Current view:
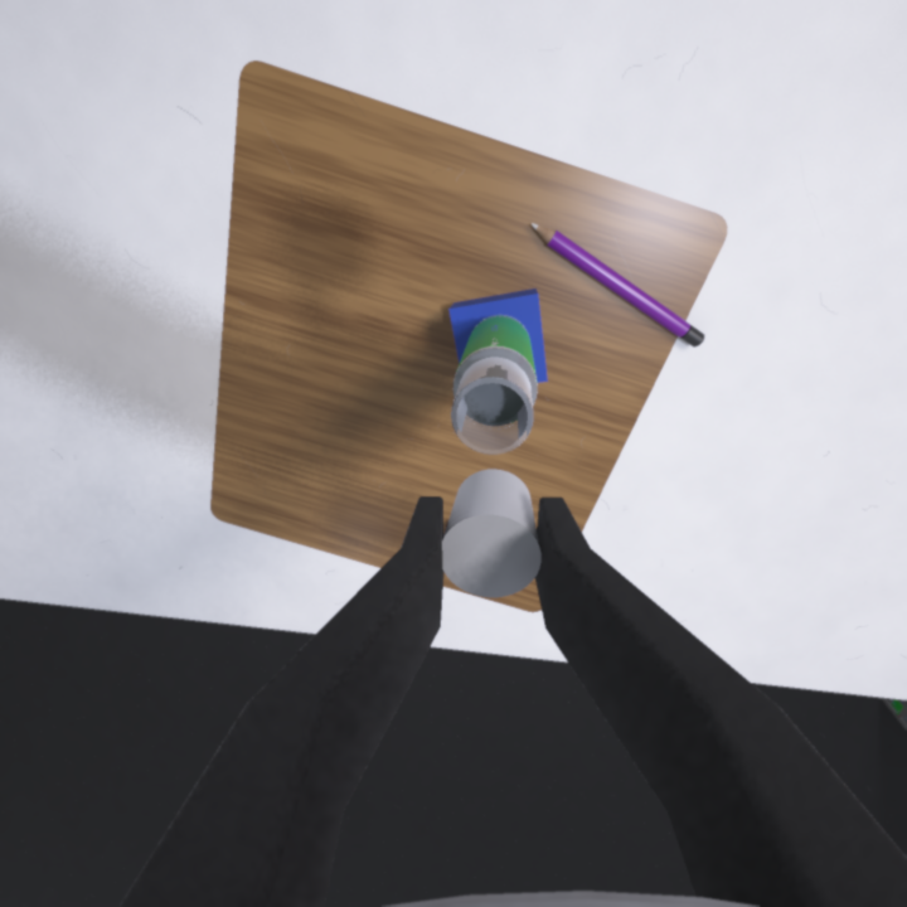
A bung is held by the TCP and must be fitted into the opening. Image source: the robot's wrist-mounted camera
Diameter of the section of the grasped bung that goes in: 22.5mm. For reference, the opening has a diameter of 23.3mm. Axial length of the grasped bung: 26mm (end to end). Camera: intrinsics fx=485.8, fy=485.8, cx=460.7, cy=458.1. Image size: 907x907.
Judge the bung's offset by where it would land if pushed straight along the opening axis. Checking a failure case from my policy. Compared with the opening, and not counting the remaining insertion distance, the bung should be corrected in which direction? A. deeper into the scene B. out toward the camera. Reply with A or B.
B
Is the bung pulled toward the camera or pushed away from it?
pushed
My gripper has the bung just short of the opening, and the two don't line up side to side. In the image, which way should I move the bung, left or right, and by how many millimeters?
Left, 2.6 mm
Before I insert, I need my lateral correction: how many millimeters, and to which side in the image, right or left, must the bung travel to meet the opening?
2.6 mm, left
